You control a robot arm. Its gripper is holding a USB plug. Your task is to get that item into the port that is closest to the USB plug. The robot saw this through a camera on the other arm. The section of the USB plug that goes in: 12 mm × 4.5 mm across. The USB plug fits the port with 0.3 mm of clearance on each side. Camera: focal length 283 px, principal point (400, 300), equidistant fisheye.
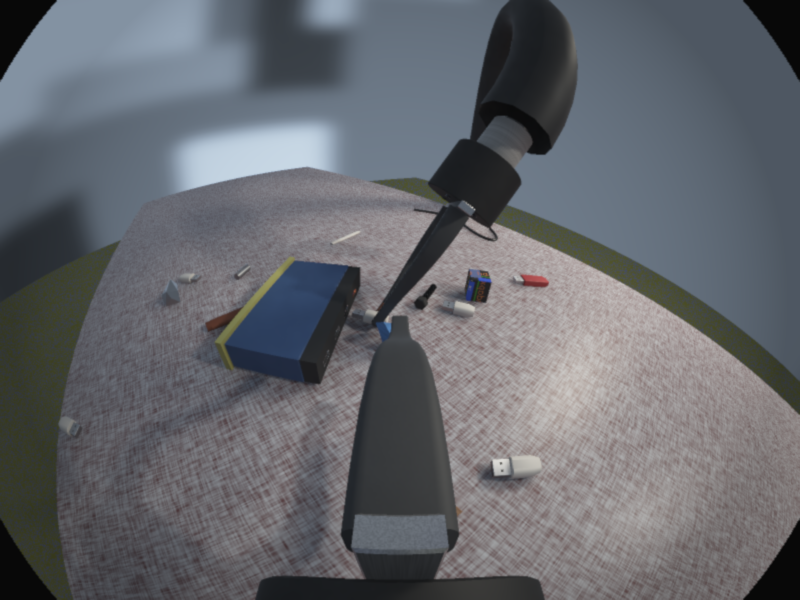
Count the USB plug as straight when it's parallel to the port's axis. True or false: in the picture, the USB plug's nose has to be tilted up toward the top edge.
False

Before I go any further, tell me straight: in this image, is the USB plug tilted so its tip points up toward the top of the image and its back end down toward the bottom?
Yes

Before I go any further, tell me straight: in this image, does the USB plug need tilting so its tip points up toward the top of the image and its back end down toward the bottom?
No
